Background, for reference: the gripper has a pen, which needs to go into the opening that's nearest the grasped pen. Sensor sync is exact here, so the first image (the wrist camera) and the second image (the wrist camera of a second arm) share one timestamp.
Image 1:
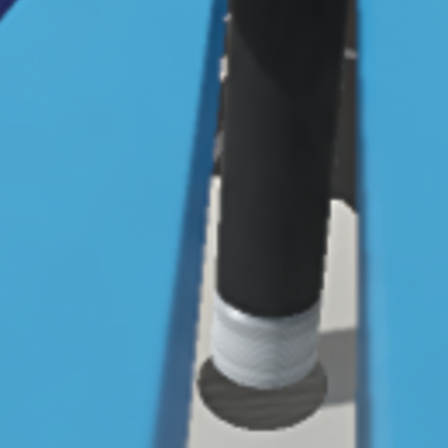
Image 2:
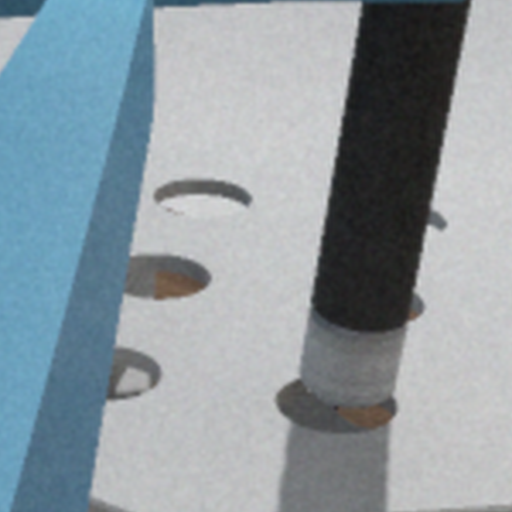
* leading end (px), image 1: (263, 362)
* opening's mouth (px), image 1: (262, 382)
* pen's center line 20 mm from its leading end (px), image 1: (277, 175)
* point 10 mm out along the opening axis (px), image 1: (265, 302)
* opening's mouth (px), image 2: (336, 403)
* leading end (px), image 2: (345, 387)
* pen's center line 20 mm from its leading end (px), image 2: (380, 197)
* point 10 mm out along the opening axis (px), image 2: (343, 307)
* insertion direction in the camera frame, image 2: [-0.05, 0.93, 0.35]
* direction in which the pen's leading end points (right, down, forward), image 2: [-0.14, 0.90, 0.41]
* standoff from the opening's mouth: 1.9 mm
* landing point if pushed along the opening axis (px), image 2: (344, 404)
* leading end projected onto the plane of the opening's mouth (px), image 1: (262, 376)
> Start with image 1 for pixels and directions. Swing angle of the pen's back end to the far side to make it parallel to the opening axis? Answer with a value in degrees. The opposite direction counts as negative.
-6.2
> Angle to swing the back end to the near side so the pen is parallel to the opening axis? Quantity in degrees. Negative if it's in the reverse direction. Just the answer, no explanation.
6.2
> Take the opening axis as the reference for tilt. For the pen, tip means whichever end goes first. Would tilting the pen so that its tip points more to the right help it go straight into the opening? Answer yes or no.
yes
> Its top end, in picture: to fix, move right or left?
left
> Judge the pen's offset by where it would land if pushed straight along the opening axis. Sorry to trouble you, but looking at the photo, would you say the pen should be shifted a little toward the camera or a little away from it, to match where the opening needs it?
toward
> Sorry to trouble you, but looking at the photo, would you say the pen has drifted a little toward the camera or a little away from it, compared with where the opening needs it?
away
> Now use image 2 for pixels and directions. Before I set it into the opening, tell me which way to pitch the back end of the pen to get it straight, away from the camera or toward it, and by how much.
Away from the camera by 3.3°
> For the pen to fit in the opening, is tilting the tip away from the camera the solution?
No
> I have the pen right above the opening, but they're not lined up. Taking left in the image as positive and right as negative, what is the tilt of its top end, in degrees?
-5.5°
